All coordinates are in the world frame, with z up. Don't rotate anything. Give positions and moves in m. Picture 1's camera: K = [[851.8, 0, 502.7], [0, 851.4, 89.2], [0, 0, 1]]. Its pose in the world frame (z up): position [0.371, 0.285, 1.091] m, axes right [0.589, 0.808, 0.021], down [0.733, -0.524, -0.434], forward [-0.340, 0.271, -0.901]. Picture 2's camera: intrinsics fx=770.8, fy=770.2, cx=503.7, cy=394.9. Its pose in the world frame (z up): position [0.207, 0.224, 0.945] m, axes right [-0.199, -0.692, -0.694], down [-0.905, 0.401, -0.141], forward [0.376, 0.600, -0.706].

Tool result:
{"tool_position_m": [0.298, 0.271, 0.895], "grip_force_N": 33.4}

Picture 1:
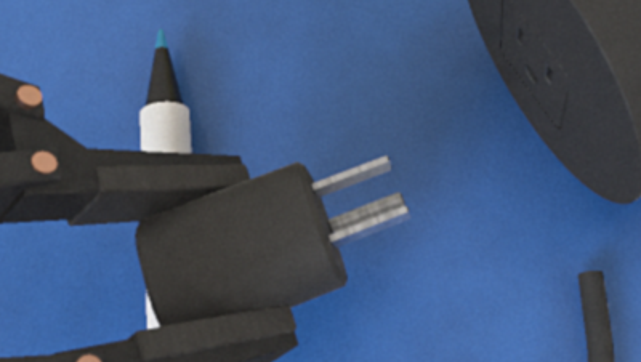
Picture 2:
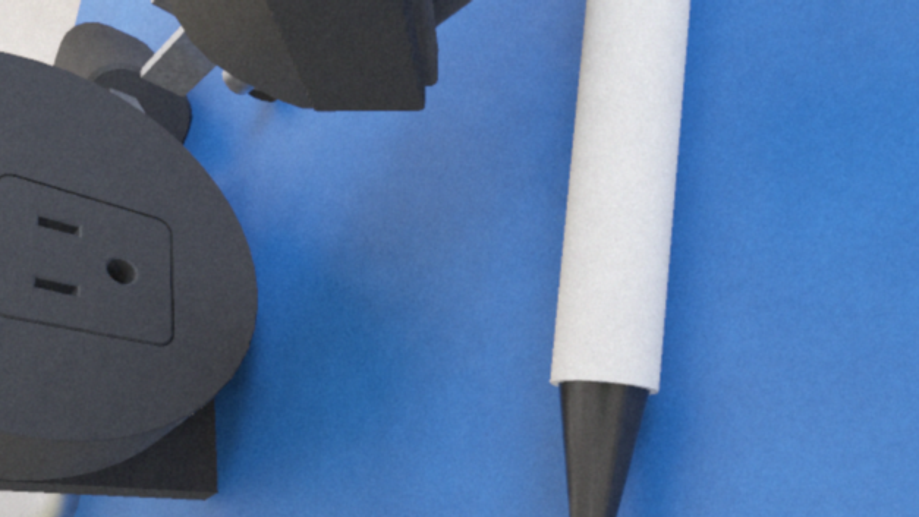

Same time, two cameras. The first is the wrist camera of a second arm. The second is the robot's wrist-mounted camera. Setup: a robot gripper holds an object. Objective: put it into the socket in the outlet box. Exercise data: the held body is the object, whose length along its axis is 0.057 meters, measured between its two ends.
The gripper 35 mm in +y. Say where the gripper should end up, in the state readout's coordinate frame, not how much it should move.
[0.298, 0.306, 0.895]
